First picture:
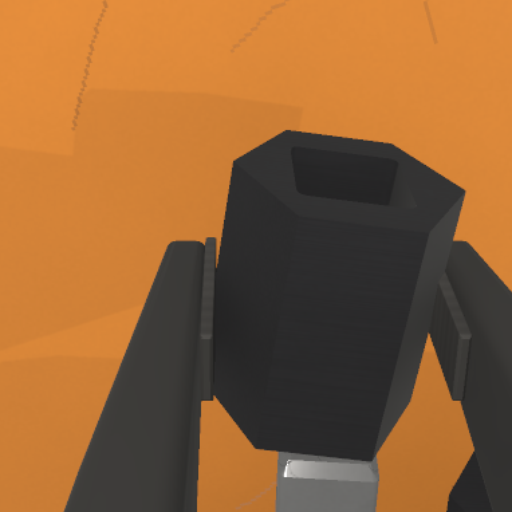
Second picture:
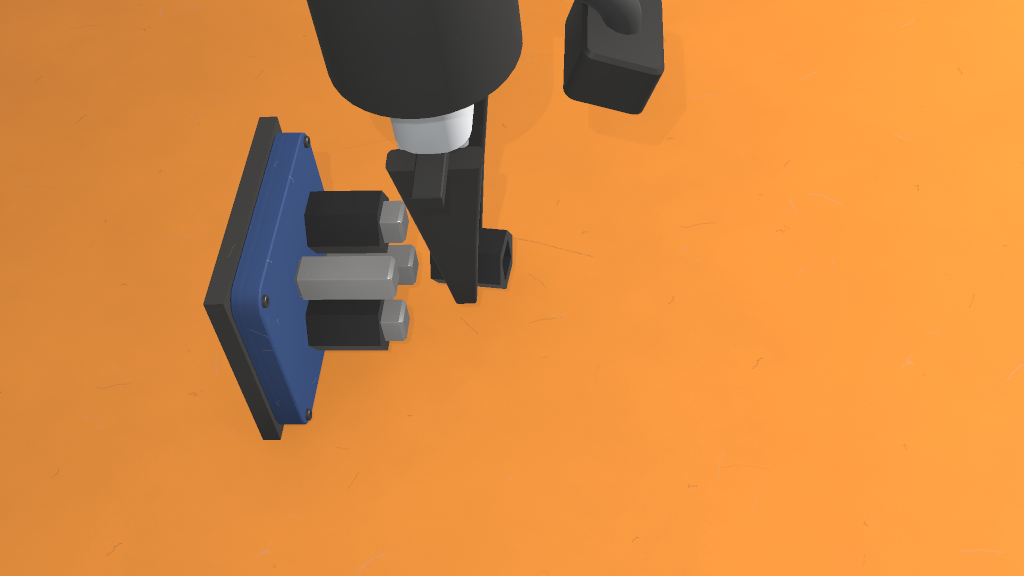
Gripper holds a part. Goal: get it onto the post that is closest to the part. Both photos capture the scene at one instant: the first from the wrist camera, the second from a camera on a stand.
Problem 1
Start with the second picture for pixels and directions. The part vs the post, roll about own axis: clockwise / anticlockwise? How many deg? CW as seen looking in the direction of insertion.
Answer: anticlockwise, 3 deg
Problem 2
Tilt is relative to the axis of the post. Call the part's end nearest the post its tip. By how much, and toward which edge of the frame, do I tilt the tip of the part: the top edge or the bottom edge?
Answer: 5° toward the bottom edge
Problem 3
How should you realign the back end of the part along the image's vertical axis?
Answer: Tilt it up
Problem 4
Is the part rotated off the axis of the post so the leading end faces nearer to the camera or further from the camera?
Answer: further
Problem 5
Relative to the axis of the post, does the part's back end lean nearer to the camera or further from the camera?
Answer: nearer
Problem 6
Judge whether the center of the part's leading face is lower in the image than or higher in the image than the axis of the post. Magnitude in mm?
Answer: higher, 5 mm
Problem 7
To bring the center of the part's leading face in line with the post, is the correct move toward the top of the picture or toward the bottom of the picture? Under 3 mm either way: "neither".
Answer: down
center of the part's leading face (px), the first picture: (305, 391)
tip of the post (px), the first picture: (328, 435)
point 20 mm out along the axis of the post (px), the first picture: (337, 306)
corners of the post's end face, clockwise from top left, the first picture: (288, 406), (365, 410), (371, 466), (288, 462)
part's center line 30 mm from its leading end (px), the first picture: (350, 175)
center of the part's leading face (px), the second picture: (437, 253)
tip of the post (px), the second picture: (415, 264)
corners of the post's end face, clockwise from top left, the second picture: (415, 247), (419, 263), (416, 282), (412, 265)
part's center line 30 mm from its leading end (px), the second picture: (506, 259)
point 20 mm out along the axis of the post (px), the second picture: (462, 264)
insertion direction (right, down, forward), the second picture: [-0.99, 0.01, 0.12]
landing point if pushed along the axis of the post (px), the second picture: (415, 253)
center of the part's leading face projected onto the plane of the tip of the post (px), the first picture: (301, 450)
